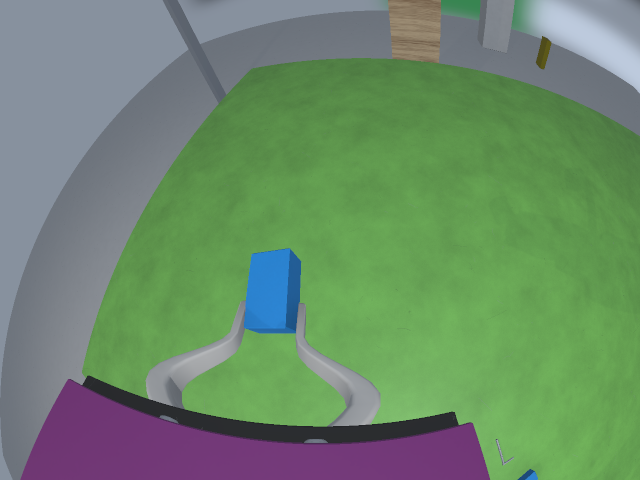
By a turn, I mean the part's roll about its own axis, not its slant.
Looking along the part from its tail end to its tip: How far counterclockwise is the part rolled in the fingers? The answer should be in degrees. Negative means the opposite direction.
19
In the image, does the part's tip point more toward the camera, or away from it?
away
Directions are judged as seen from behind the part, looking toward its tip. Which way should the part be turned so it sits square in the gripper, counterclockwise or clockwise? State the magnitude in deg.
19° clockwise
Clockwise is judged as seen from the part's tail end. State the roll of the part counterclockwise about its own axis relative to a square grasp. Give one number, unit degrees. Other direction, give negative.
19
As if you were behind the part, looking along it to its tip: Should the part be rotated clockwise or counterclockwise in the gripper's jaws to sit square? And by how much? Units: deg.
19° clockwise
